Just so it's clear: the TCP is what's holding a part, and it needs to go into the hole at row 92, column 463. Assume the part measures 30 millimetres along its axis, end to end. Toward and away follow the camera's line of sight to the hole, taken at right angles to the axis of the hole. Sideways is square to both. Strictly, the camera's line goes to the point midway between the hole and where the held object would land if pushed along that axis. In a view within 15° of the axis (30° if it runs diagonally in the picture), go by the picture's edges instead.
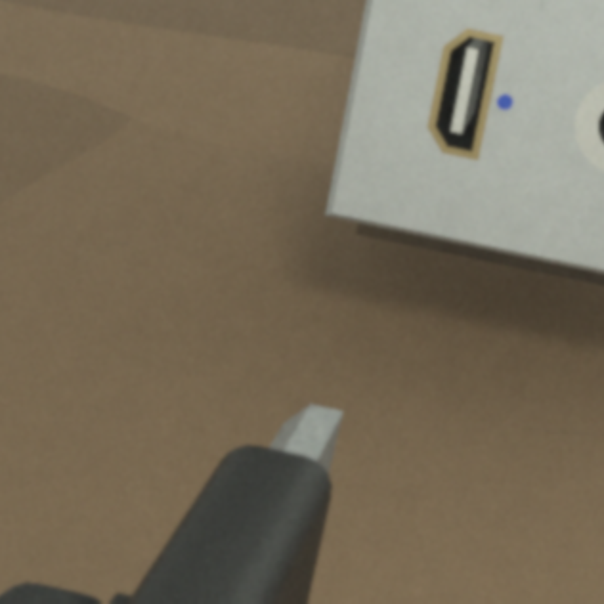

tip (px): (300, 480)
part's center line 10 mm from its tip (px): (255, 563)
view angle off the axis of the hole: 21 degrees
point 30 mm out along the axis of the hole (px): (403, 183)
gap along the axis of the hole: 55.1 mm
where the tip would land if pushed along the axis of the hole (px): (444, 212)

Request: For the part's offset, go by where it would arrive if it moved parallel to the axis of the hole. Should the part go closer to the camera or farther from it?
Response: Closer

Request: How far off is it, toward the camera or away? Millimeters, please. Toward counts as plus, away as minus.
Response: -15.0 mm

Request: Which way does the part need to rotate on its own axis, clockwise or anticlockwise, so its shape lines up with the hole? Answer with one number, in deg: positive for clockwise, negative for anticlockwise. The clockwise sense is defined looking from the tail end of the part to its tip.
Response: -1

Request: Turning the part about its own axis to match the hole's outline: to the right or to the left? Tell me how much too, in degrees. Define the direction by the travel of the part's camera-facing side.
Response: 1 degree left
